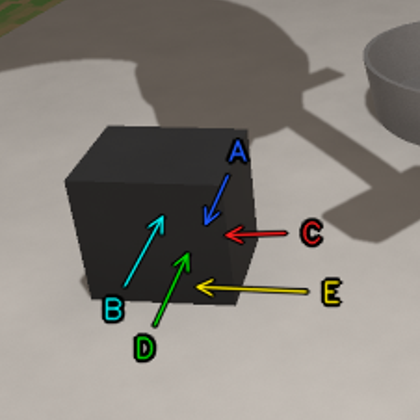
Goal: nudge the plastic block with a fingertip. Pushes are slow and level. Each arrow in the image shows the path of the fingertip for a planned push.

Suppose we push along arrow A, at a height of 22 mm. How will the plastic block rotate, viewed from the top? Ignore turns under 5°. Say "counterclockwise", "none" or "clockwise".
clockwise
